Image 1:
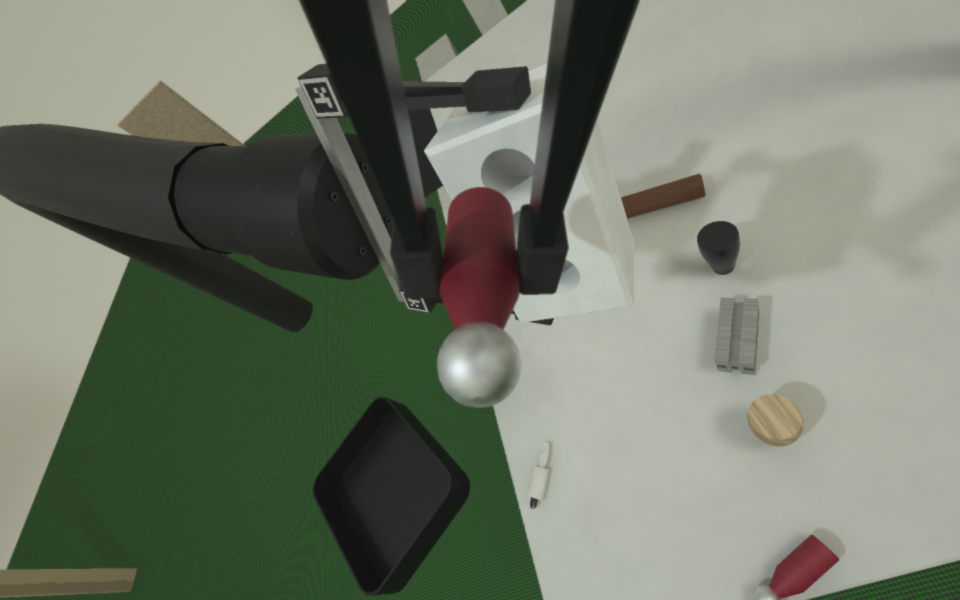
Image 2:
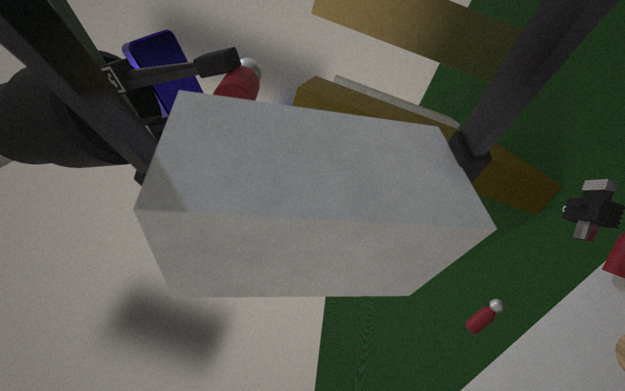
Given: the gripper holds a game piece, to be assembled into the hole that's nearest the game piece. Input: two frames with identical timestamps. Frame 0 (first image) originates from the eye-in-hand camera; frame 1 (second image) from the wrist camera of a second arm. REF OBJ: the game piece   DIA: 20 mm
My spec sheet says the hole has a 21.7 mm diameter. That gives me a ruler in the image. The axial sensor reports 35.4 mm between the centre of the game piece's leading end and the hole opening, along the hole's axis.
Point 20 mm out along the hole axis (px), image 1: (497, 205)
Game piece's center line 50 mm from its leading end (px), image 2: (246, 76)
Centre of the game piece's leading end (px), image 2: (232, 104)
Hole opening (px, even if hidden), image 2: (239, 154)

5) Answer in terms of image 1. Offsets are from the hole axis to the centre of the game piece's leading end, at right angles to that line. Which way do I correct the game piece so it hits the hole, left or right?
right

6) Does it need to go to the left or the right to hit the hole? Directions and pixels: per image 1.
right

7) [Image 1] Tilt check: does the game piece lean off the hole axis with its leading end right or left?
Left

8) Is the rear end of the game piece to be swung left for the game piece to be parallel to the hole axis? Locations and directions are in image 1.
Yes

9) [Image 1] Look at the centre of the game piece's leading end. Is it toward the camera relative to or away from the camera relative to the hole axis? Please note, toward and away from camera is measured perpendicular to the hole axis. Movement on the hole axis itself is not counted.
Toward

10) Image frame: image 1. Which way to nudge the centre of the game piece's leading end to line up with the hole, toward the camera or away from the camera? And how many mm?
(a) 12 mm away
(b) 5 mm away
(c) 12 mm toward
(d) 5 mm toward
b
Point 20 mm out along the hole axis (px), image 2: (242, 124)
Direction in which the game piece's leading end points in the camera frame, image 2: [0.05, 0.61, -0.79]

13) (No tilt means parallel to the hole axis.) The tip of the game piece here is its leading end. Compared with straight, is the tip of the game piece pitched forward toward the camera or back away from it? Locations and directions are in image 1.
The tip is pitched back away from the camera.

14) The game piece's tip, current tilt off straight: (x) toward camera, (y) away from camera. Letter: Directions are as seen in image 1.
y
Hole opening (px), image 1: (509, 176)
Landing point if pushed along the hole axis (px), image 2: (224, 153)
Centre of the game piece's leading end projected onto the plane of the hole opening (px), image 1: (503, 161)
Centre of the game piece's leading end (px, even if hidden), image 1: (480, 215)
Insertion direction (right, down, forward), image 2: [0.08, 0.78, -0.62]
